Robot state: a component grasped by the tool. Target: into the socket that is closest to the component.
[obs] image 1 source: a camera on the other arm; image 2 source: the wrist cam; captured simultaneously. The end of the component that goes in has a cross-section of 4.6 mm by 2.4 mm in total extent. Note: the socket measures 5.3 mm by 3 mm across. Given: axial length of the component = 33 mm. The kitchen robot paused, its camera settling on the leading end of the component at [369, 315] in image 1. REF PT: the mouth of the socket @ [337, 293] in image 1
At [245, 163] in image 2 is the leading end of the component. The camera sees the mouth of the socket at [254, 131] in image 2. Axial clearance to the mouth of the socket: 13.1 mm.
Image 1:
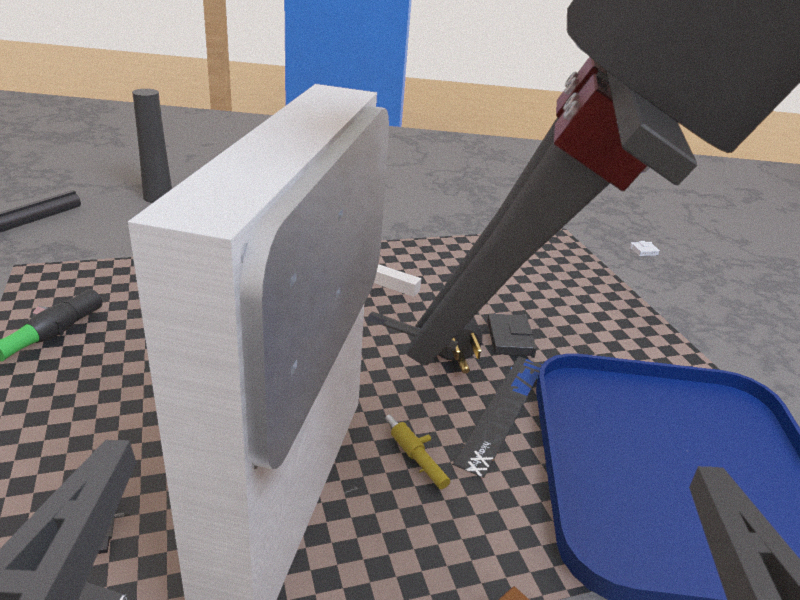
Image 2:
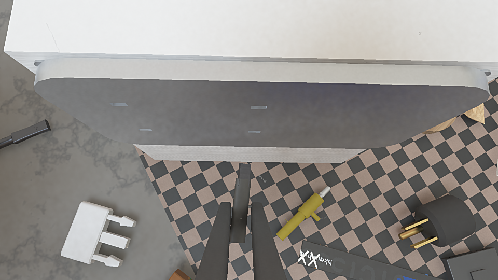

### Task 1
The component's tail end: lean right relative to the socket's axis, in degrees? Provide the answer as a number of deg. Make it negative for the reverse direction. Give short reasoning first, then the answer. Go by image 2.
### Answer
Tip at [245, 163]
30 mm back along its center line: [237, 235]
If it were straight, that would be at [243, 236]
The difference has a component of 6.4 px left
At about 2.42 px/mm, that's 6.4 / 2.42 = 2.6 mm
Its tail end leans asin(2.6 / 30) = 5° that way, so its tip points right
=> -5
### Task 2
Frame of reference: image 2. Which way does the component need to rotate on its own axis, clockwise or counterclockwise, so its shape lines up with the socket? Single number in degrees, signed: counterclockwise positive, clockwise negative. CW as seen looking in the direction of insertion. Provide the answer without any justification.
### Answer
19
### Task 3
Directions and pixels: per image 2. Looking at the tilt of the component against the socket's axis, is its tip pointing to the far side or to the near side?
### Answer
near side
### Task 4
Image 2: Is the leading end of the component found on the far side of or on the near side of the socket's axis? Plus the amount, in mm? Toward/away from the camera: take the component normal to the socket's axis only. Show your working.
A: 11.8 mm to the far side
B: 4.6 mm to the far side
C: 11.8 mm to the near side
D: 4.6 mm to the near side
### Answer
Image 2: tip at [245, 163], socket at [254, 131]
Image 1: tip at [369, 315], socket at [337, 293]
Let g be the gap along the axis, d the offset away from image 2's camera, and s the offset to the right in image 2
s ≈ -3.8 mm
In image 2 it looks 13.8 mm out along the axis: 0.97 g + 0.26 d = 13.8
In image 1 it looks 5.9 mm across the axis (down is positive): 0.82 d - 0.57 s = 5.9
Solving: g = 13.0 mm, d = 4.6 mm
=> B
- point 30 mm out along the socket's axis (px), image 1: [418, 307]
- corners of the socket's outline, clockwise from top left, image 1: [340, 286], [339, 293], [335, 300], [335, 293]
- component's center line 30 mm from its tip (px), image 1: [448, 343]
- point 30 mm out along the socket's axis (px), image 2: [253, 203]
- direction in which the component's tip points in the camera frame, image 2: [0.10, -0.99, 0.11]
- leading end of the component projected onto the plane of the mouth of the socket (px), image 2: [245, 134]
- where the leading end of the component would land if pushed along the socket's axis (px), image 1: [334, 309]
